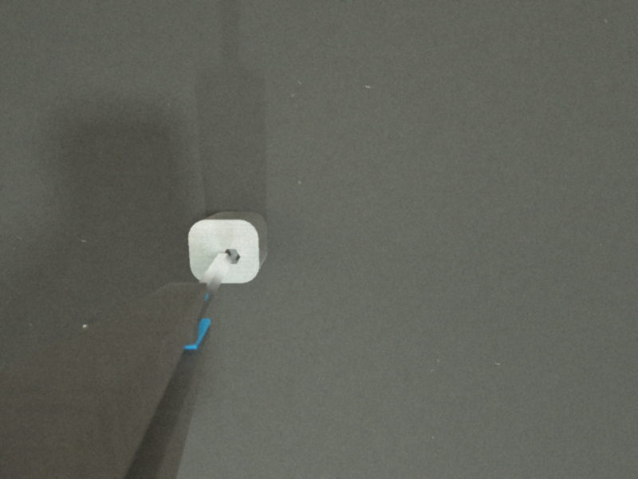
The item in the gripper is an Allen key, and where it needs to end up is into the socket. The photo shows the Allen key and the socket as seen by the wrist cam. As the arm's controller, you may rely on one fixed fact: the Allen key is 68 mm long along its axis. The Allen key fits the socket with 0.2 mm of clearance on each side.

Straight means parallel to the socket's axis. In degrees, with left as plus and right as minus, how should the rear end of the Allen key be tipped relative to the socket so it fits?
+4°

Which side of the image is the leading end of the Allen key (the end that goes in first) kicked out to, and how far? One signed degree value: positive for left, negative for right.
4°

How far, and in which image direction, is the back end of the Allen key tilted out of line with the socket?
4° to the right

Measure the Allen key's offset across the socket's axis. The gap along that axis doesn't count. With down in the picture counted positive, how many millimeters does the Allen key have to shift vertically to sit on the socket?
-0.7 mm

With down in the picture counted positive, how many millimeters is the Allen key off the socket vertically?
0.7 mm

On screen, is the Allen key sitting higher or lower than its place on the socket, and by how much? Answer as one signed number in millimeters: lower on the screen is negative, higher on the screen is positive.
-0.7 mm

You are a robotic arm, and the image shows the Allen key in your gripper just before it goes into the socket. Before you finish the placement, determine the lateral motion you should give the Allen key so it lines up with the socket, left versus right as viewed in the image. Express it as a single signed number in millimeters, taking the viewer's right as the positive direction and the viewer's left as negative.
+2.3 mm

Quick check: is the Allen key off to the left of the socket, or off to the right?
It's off to the left.

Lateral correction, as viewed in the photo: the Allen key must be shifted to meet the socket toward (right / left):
Right

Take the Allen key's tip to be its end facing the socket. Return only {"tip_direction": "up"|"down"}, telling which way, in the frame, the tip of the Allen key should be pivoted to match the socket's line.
{"tip_direction": "down"}

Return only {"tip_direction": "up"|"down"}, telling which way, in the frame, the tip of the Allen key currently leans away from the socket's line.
{"tip_direction": "up"}
